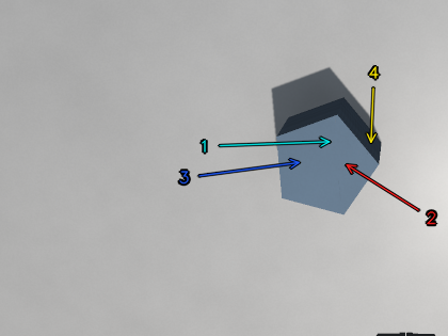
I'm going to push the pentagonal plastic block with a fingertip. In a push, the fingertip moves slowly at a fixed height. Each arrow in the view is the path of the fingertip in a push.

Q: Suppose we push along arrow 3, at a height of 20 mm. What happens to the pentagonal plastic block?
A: It slides along with almost no turn.
